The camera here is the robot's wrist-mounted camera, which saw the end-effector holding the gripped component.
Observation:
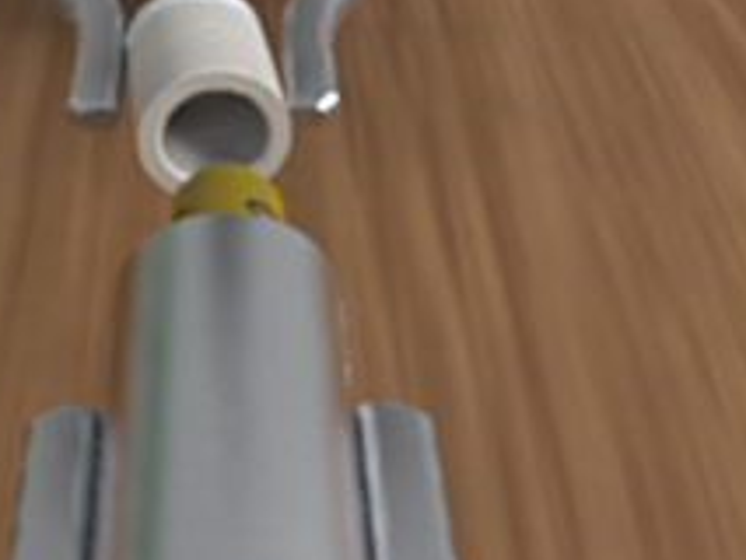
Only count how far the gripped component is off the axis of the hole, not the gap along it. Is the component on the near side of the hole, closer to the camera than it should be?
No

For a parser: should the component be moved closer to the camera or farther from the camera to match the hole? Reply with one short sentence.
It should be moved closer to the camera.

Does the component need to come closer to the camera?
Yes.

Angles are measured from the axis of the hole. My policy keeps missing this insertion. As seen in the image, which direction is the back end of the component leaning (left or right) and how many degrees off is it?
Left, 7 degrees

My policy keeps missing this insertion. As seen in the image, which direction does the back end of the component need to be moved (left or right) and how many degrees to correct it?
Right, 7 degrees

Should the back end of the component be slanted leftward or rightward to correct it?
It should be slanted rightward.
